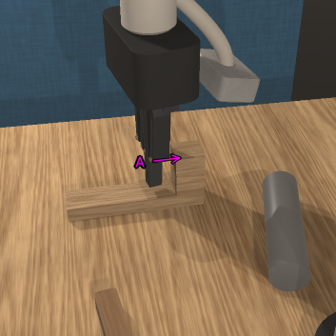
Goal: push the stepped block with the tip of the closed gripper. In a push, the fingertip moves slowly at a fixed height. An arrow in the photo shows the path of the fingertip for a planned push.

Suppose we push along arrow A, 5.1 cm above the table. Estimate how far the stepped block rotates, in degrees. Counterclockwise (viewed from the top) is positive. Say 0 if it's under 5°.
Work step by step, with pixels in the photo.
The push goes from (153, 161) to (179, 158).
In the photo, it goes mostly right.
The center of mass is at (154, 186). Projected to the push's height, it's at (153, 160).
The push's line passes through the center of mass.
Pushing right, through the center of mass, slides it with almost no turn.
Answer: 0
